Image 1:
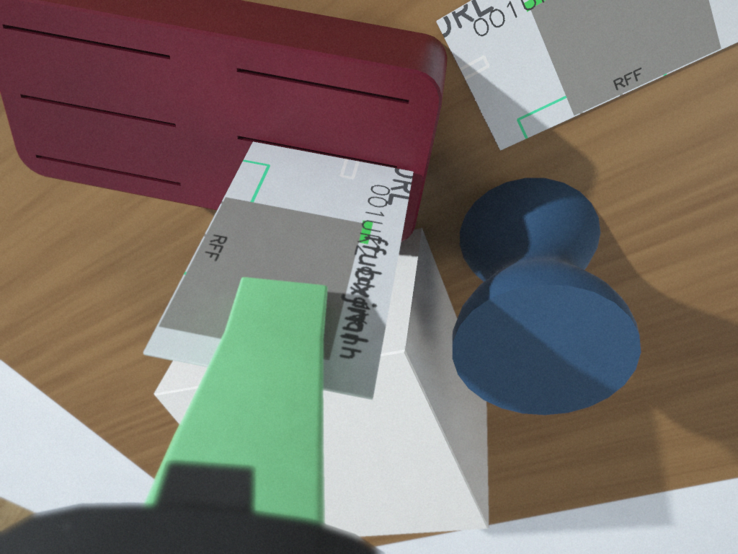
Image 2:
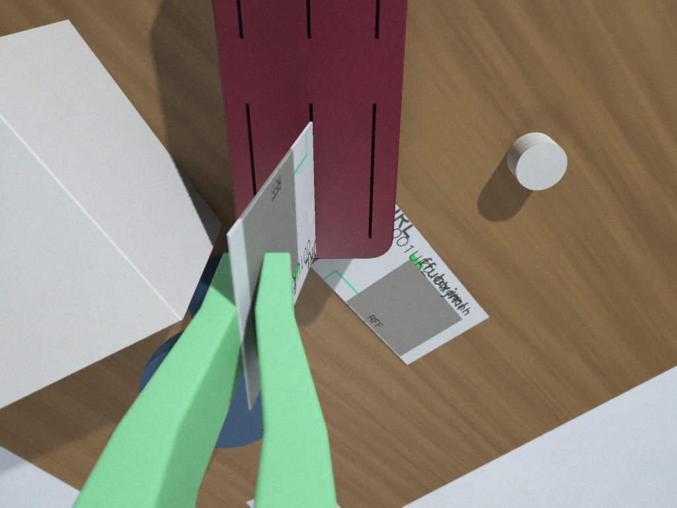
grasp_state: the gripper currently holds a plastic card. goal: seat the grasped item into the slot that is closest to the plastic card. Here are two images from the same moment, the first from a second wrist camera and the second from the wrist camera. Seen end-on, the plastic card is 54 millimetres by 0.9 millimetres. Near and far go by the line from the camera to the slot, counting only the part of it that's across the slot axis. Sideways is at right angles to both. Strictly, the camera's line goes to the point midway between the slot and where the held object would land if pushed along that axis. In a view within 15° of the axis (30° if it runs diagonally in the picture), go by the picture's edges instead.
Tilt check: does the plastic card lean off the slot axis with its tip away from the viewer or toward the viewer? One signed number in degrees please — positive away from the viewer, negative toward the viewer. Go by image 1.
-9
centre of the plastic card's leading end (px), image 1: [332, 157]
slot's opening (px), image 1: [316, 152]
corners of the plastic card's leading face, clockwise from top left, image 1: [257, 142], [409, 170], [408, 172], [257, 144]
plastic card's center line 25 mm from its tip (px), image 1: [316, 205]
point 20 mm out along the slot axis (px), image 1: [302, 180]
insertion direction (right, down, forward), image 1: [0.15, -0.60, 0.78]
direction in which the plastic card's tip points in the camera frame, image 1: [0.16, -0.73, 0.67]
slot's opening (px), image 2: [312, 175]
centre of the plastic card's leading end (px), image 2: [313, 191]
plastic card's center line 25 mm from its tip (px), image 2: [298, 220]
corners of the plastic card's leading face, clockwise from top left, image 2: [310, 125], [312, 125], [315, 248], [313, 248]
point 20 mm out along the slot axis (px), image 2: [310, 196]
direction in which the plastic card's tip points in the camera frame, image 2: [0.17, -0.50, 0.85]
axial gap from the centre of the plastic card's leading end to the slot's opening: 1.5 mm
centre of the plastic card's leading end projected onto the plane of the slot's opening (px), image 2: [313, 189]
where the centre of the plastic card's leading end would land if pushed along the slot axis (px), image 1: [333, 155]
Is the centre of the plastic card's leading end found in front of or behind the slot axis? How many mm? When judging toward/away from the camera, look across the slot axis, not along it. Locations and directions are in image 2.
5.7 mm behind
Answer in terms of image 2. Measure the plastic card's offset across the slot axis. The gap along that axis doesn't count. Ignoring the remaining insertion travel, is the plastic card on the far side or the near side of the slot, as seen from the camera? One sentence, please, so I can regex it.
It is on the far side.
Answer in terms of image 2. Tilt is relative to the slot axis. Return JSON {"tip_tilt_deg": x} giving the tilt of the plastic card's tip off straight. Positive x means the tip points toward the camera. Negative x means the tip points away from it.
{"tip_tilt_deg": 2}
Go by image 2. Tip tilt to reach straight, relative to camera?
2° away from the camera.
